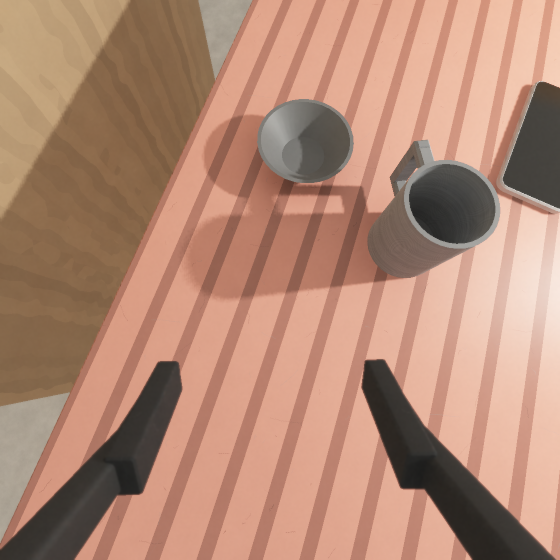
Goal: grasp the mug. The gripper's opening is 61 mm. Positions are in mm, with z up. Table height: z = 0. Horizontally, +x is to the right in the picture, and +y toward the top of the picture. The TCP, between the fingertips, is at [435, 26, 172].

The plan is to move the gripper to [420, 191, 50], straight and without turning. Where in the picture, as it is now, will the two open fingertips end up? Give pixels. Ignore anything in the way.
[219, 159] and [292, 160]

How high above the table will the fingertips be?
50 mm

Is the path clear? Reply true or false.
true
